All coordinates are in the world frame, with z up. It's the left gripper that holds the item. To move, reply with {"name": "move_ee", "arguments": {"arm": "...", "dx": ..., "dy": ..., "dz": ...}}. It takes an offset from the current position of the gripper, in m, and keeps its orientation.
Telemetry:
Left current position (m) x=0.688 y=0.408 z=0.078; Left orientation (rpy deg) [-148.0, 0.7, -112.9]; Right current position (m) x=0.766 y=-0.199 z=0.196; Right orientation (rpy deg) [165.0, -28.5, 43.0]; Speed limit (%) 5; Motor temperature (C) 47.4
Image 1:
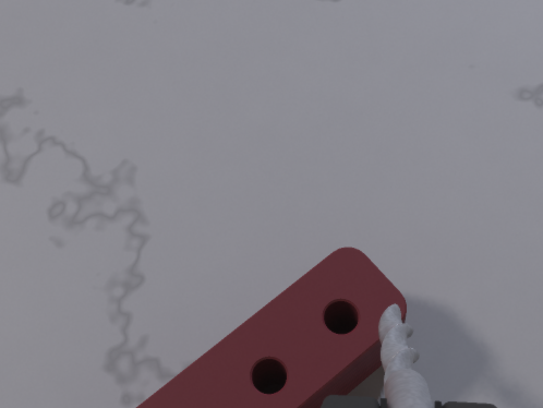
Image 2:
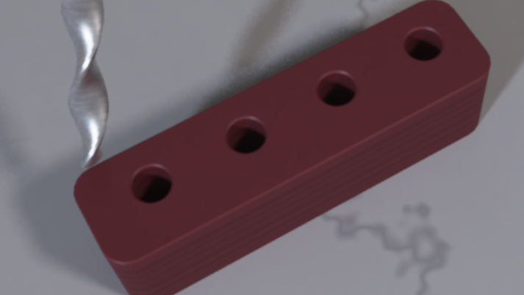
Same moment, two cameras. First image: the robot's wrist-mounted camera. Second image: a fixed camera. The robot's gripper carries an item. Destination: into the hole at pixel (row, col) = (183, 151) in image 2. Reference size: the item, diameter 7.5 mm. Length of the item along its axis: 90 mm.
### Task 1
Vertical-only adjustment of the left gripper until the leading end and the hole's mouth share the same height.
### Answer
{"name": "move_ee", "arguments": {"arm": "left", "dx": 0.000, "dy": 0.000, "dz": -0.004}}

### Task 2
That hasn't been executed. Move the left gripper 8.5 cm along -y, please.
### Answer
{"name": "move_ee", "arguments": {"arm": "left", "dx": 0.000, "dy": -0.085, "dz": 0.000}}
